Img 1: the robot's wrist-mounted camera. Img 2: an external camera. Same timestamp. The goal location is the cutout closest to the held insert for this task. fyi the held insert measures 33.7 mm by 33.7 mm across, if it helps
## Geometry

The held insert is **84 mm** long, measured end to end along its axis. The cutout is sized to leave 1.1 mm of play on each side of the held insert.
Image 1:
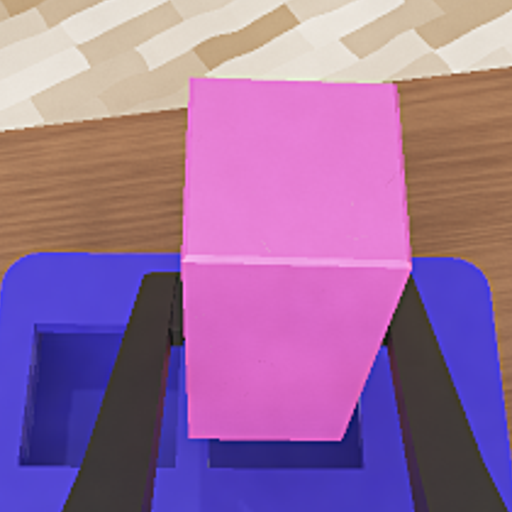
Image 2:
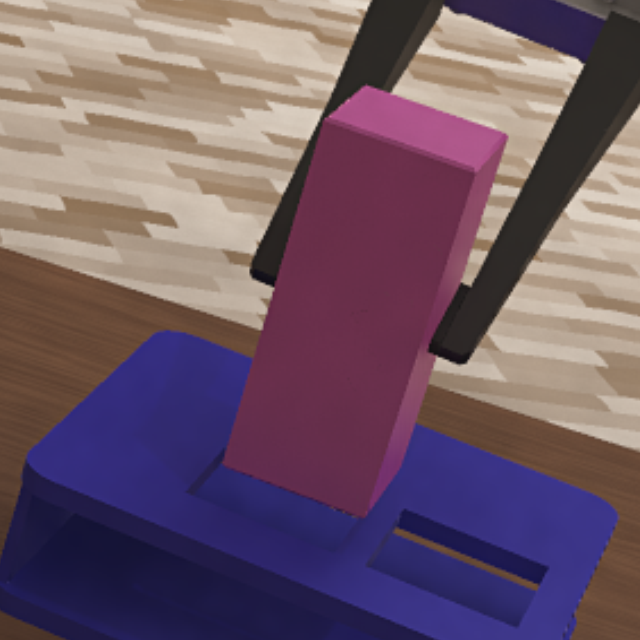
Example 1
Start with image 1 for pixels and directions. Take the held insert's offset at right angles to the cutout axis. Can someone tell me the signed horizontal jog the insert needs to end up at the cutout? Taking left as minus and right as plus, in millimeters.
+5.3 mm
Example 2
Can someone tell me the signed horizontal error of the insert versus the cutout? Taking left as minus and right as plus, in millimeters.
-5.3 mm
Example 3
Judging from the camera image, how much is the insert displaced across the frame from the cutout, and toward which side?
5.3 mm toward the left
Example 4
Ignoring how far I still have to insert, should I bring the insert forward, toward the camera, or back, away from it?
I should bring it forward.
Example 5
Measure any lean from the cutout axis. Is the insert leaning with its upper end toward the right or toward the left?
Its upper end is leaning toward the right.
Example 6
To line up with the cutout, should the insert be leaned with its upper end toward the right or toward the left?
Its upper end should be leaned toward the left.
